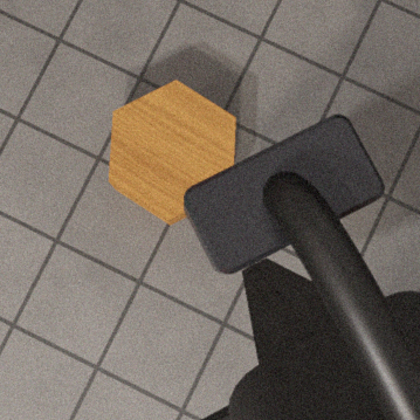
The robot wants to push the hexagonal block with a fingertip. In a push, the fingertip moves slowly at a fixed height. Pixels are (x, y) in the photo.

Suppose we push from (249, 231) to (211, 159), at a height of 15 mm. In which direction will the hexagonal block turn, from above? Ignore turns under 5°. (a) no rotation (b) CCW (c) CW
b

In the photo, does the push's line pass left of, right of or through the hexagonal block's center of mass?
Right of it

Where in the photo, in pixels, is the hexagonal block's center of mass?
(173, 155)

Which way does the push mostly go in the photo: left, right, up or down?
up
